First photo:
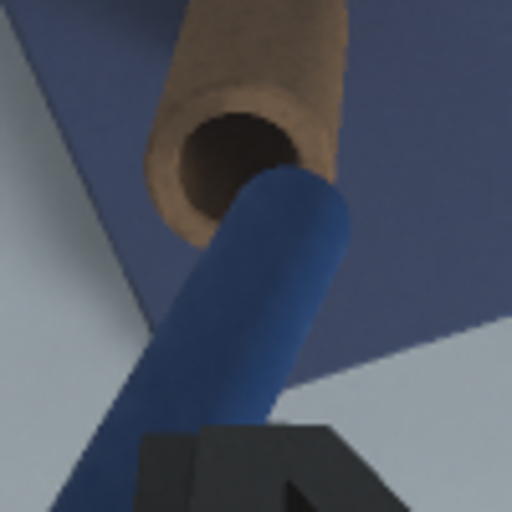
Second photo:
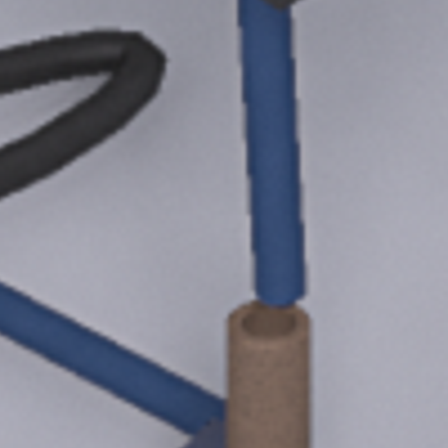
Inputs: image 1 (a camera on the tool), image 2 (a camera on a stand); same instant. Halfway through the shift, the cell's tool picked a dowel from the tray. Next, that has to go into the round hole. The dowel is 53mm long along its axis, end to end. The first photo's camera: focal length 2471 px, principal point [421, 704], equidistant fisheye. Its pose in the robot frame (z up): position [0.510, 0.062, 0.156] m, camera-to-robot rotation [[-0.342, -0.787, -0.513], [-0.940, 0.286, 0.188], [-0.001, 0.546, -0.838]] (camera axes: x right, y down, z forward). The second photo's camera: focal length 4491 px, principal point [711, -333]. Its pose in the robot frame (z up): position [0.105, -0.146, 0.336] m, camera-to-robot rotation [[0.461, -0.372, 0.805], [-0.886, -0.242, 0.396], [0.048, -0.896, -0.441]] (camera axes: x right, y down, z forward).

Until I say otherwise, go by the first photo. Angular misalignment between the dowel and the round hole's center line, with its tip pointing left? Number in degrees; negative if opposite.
-7.9
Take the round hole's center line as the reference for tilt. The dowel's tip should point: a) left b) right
a
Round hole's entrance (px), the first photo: [238, 171]
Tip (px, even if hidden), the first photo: [294, 218]
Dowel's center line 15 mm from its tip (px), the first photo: [233, 333]
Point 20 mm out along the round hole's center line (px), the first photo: [208, 331]
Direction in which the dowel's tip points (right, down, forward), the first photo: [0.13, -0.51, 0.85]
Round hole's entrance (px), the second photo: [268, 321]
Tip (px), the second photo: [281, 298]
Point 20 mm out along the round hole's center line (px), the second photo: [269, 174]
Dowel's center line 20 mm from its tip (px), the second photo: [272, 139]
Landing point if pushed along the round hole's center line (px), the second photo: [281, 335]
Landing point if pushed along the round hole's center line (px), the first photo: [299, 182]
